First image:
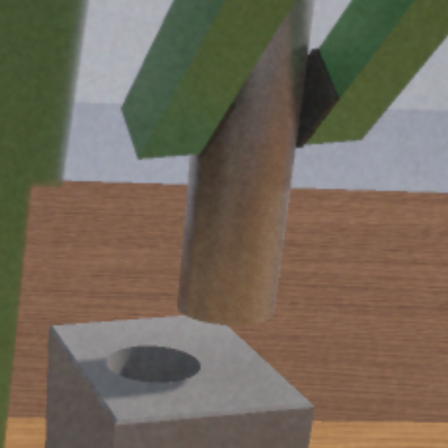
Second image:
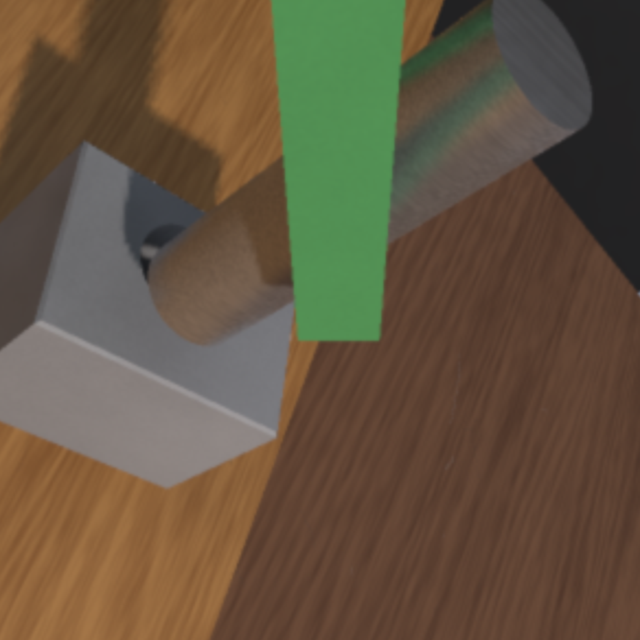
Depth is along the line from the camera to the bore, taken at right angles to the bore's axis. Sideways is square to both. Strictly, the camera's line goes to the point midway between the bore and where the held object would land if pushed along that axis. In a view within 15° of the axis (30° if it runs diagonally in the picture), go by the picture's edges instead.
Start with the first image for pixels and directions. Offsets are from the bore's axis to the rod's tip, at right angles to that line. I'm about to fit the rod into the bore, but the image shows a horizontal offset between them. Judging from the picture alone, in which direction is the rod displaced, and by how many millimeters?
Right, 13.6 mm.
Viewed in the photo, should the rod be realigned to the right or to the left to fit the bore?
Left
